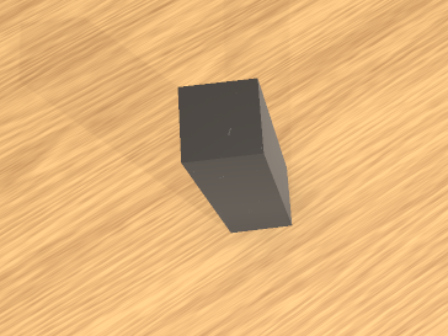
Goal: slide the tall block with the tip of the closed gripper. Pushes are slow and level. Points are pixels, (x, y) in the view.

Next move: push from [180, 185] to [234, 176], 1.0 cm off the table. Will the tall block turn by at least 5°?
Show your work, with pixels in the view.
In the view, it goes mostly right.
The center of mass is at [242, 165]. Projected to the push's height, it's at [256, 194].
The push's line passes above the center of mass.
Pushing right, above the center of mass, turns it clockwise.
Answer: Yes
